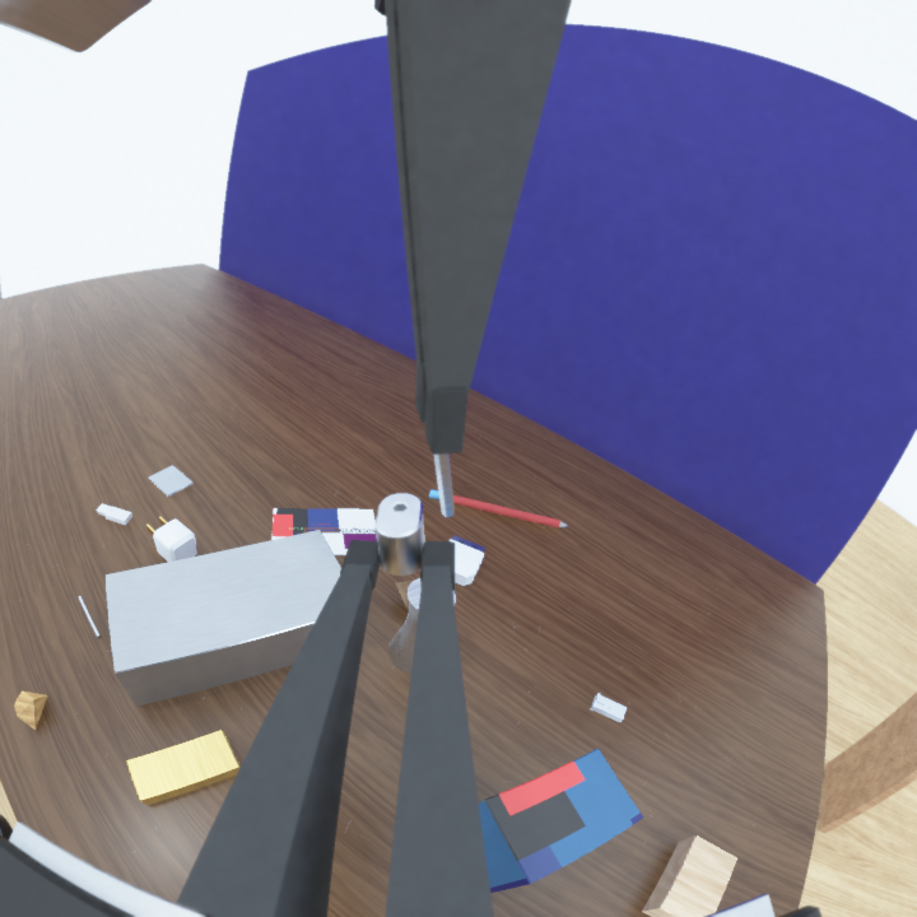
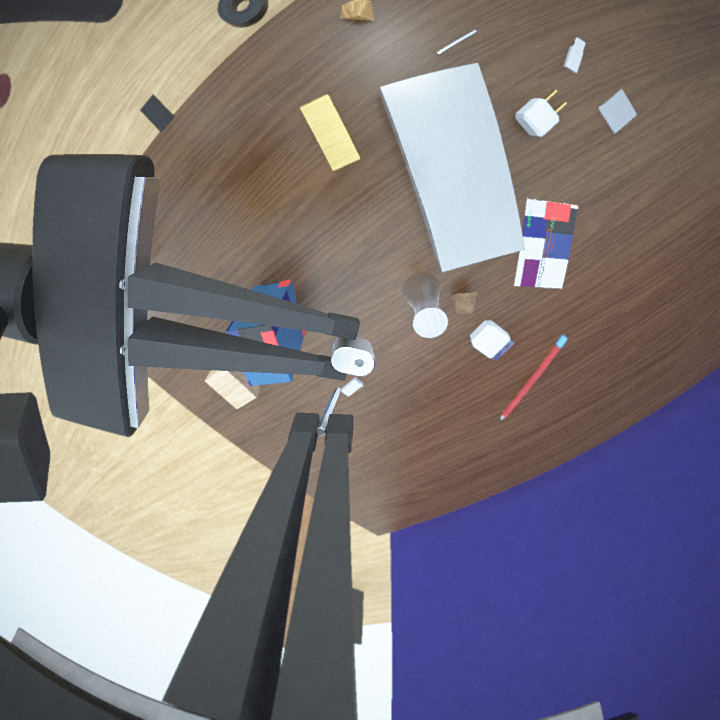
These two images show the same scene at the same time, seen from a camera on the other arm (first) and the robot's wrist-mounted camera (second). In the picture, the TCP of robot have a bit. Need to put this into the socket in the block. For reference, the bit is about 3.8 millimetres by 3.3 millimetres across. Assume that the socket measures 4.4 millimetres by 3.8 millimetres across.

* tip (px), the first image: (448, 513)
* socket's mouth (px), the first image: (400, 506)
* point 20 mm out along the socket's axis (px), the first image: (394, 448)
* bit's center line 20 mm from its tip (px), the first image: (441, 459)
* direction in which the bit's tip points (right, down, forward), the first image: [0.07, 0.75, 0.66]
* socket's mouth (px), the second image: (359, 363)
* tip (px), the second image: (338, 390)
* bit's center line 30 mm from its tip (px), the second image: (325, 420)
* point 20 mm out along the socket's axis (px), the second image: (360, 384)
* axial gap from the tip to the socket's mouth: 3.1 mm
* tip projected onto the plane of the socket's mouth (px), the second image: (338, 387)
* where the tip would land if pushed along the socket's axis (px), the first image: (448, 521)

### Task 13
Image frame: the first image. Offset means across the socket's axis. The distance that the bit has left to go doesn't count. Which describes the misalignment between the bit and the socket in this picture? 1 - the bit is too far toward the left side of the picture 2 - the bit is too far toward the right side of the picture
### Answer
2

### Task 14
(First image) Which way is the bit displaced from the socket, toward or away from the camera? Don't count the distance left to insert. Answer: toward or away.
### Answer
toward

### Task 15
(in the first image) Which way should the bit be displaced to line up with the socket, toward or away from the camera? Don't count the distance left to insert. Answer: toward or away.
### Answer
away

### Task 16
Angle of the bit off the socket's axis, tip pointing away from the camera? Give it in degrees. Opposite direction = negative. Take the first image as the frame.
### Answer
+9

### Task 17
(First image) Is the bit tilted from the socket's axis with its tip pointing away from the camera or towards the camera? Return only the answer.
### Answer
away

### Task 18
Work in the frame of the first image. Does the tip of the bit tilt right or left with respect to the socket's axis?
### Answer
right

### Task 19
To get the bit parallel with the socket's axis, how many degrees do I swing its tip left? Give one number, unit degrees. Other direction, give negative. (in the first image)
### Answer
+5

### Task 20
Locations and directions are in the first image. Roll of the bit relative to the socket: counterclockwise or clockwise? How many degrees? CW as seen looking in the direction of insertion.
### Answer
Unclear from this view: somewhere between 9° counterclockwise and 39° counterclockwise. I'd look again from closer, or from another side.

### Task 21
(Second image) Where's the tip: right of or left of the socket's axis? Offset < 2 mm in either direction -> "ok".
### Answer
left

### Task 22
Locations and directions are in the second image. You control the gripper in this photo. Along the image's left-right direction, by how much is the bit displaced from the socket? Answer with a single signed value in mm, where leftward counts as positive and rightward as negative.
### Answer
+10.2 mm
